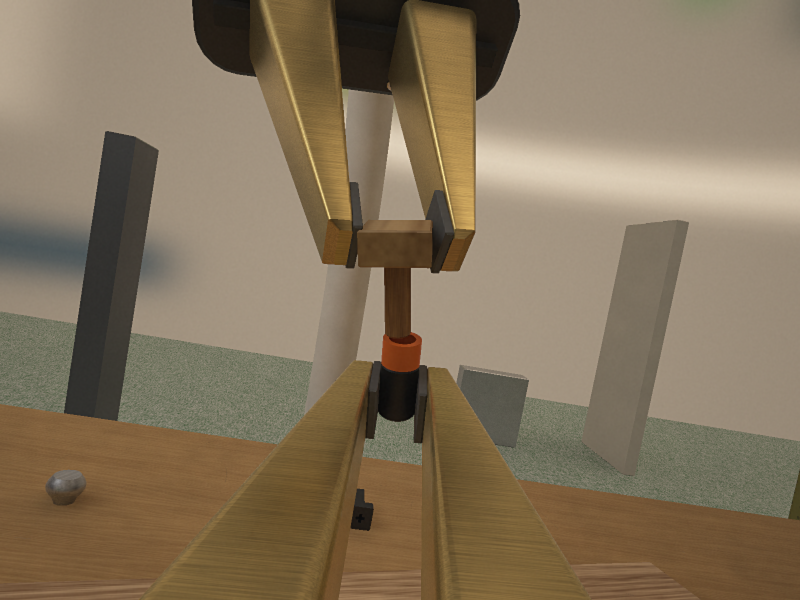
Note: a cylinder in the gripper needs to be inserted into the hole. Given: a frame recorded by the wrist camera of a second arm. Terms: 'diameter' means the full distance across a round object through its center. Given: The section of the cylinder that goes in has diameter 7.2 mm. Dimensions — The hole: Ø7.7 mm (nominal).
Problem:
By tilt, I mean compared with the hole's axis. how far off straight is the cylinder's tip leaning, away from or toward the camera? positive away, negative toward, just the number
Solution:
-4°
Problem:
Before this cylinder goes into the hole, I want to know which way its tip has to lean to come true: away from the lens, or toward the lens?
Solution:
Away from the lens
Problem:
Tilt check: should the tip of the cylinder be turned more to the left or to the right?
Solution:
left
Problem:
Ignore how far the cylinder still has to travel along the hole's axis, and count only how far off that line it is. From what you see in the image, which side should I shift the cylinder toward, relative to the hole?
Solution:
The right
